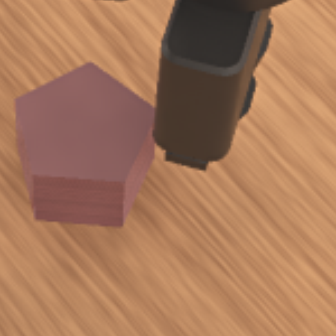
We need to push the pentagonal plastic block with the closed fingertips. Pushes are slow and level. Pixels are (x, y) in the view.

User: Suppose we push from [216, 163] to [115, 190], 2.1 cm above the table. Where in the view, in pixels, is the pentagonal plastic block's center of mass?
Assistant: [83, 148]

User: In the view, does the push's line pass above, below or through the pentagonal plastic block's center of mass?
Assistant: Below it

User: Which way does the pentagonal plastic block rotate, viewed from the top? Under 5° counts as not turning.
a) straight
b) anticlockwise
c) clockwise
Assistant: c
